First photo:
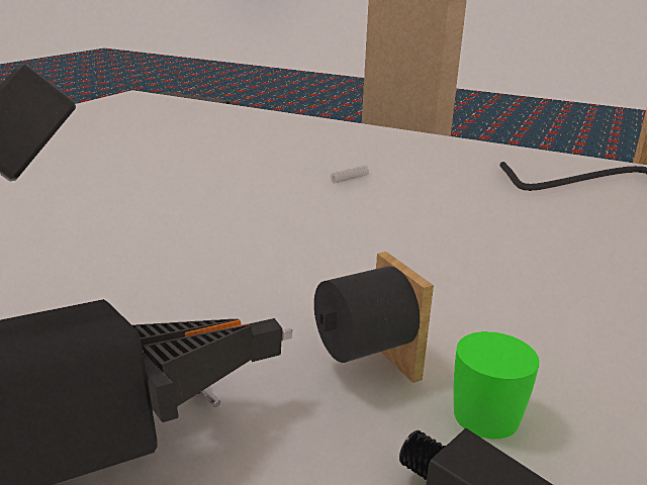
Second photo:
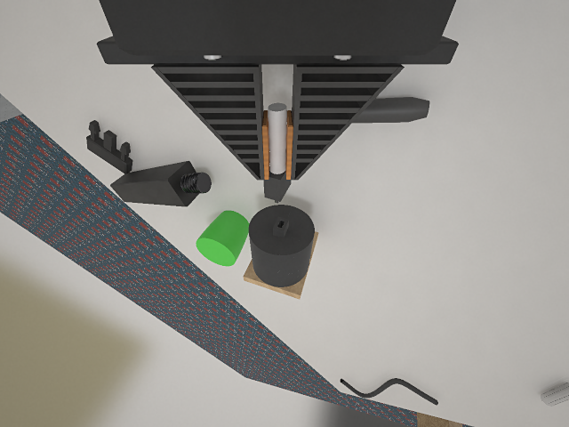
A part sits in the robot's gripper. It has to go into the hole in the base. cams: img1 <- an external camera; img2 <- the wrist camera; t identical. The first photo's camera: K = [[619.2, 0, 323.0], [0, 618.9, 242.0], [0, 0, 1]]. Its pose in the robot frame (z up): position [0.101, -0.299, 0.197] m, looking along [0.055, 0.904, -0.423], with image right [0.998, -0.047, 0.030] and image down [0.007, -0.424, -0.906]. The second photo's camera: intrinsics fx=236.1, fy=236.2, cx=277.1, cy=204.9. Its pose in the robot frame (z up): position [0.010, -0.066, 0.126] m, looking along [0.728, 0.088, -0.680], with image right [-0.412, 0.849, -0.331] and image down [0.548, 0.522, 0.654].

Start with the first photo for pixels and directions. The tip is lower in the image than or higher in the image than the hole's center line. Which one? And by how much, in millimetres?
2.4 mm lower

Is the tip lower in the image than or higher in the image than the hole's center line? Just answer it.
Lower

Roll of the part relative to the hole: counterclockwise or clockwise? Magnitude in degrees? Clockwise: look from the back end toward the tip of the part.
Can't tell exactly from this view: somewhere between 21° clockwise and 7° counterclockwise. A closer look or another angle would help.

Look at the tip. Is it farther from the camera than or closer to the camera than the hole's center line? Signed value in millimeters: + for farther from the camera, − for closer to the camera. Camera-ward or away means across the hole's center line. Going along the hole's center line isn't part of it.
-1.1

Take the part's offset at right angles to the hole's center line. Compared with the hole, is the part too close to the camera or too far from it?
Too close

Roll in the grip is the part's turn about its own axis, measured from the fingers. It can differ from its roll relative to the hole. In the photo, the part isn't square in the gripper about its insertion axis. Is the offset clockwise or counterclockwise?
Clockwise
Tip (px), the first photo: [291, 333]
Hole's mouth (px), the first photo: [321, 319]
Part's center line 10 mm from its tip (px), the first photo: [271, 337]
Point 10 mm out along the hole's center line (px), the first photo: [302, 324]
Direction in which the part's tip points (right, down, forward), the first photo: [0.88, -0.15, 0.46]
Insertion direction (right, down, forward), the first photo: [0.88, -0.18, 0.44]
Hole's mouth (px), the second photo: [281, 223]
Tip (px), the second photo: [278, 200]
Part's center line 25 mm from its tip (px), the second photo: [277, 161]
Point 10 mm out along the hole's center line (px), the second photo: [281, 211]
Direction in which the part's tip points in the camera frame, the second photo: [0.01, 0.70, 0.72]
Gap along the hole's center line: 17.1 mm
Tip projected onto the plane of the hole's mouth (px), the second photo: [278, 221]
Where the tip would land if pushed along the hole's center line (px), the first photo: [323, 324]

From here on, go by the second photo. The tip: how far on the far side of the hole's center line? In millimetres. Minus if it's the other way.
1.9

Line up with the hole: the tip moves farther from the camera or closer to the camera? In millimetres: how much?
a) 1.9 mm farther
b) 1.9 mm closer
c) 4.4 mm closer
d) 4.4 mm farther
b
